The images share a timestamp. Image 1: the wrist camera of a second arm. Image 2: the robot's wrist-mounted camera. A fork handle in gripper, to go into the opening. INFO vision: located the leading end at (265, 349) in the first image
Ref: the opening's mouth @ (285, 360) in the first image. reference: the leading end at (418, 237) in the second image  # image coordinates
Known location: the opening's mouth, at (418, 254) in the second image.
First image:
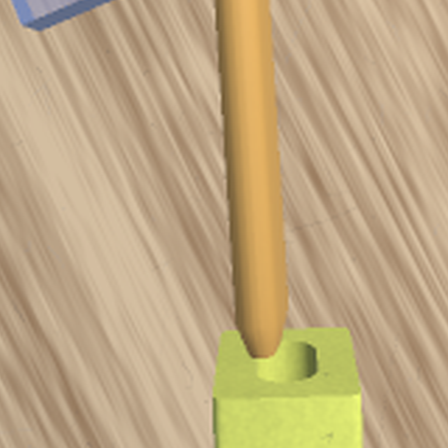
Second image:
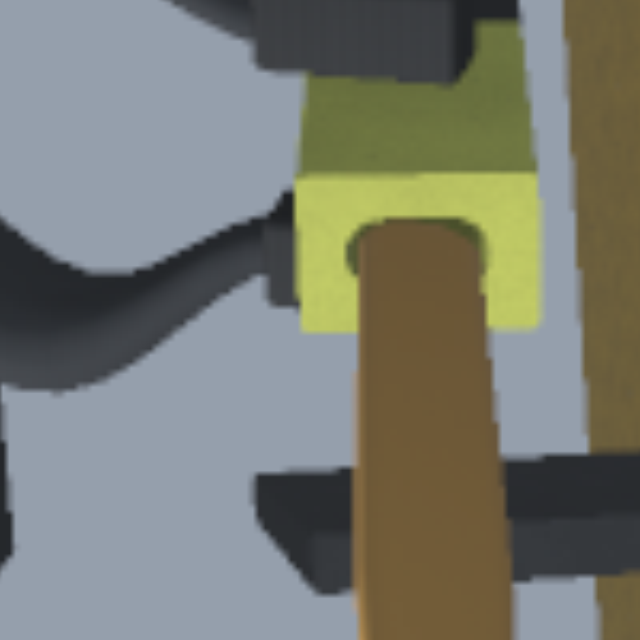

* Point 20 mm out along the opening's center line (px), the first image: (281, 184)
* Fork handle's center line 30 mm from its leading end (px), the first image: (248, 83)
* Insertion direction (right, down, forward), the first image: [0.03, 1.00, 0.09]
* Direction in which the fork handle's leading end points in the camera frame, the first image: [0.06, 1.00, 0.08]
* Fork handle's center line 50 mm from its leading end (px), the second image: (431, 530)
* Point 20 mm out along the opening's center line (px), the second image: (419, 363)
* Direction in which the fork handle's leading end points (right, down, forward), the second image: [0.02, -0.30, 0.95]
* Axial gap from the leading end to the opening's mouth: 1.3 mm
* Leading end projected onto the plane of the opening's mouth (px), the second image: (418, 230)
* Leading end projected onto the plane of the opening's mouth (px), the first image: (265, 360)
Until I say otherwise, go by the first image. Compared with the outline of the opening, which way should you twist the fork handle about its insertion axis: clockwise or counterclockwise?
Twist it counterclockwise.
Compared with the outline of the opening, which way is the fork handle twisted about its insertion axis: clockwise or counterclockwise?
It's twisted clockwise.
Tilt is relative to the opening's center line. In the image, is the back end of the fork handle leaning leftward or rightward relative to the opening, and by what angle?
Leftward, 2°
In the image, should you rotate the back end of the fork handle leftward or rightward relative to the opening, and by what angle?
Rightward, 2°
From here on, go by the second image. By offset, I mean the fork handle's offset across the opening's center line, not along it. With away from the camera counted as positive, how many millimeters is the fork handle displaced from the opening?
-2.3 mm
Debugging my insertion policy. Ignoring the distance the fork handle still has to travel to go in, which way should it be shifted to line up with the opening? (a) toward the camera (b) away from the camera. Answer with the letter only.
b
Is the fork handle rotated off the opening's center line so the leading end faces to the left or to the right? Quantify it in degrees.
Left, 1°
